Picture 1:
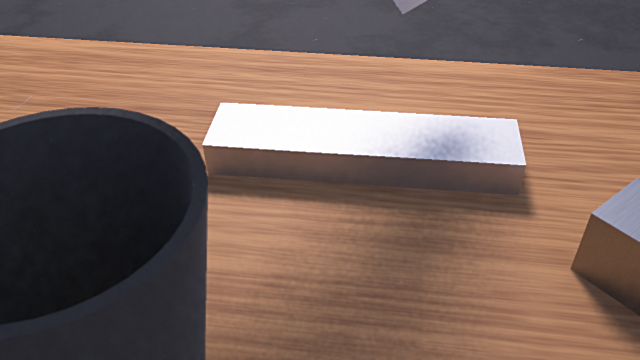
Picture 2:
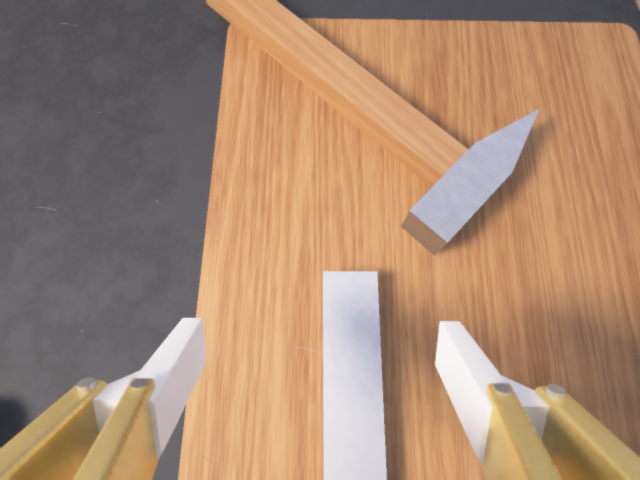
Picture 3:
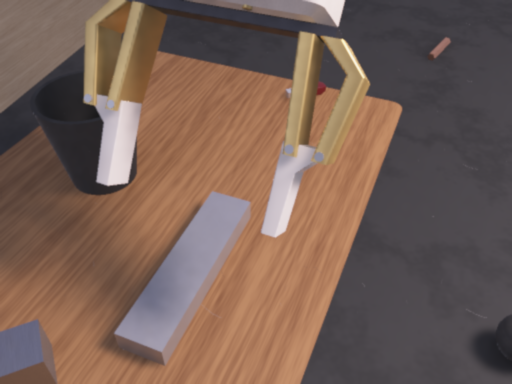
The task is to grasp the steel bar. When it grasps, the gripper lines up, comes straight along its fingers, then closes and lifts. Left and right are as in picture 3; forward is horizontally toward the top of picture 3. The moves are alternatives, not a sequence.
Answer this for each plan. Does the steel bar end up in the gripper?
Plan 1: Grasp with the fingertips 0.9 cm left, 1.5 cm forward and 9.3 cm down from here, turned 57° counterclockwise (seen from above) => No
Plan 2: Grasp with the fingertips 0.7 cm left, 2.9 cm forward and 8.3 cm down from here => Yes
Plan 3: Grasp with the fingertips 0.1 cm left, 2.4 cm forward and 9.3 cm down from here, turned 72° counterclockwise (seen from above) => No
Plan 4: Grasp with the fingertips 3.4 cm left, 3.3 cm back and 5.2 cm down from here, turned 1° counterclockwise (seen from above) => No
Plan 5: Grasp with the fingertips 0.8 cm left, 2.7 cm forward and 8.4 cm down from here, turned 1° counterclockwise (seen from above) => Yes
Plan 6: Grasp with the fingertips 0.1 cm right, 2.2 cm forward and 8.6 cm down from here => Yes
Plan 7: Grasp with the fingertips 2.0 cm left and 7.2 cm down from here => No
